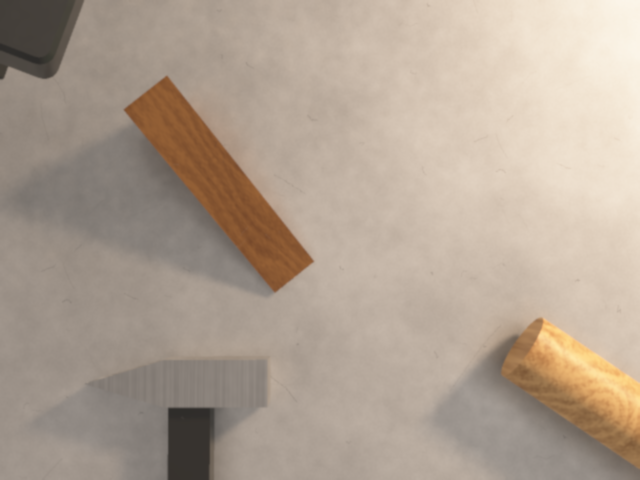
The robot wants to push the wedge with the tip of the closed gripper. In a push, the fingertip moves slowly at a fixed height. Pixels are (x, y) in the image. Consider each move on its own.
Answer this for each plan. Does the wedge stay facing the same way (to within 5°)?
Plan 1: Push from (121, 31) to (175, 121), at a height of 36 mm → Yes.
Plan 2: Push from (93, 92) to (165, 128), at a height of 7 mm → Yes.
